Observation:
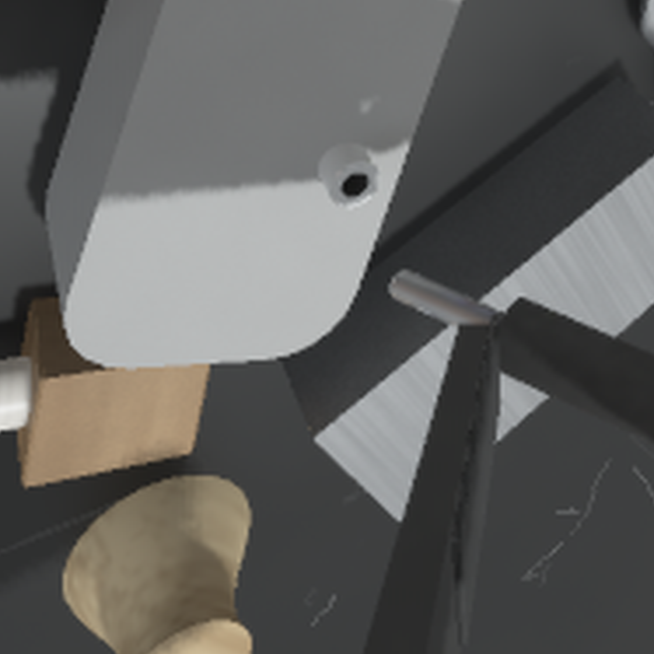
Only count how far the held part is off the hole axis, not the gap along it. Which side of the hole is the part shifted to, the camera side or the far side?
The far side, 2 mm.
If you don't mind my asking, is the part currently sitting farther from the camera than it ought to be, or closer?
farther
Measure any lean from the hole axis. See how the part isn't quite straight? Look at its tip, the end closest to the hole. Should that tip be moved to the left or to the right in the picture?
Right
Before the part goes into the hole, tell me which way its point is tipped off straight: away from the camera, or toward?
Toward
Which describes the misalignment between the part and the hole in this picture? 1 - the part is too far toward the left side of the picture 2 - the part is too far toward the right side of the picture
1
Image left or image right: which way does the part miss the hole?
Image left
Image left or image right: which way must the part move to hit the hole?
Image right
